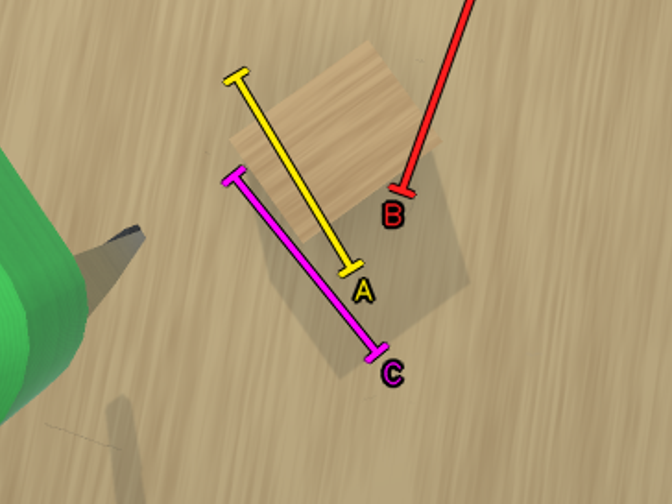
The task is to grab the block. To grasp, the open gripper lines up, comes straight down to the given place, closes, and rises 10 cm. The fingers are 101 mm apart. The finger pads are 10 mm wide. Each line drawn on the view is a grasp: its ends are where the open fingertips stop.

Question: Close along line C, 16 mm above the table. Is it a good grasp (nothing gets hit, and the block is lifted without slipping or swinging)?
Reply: No
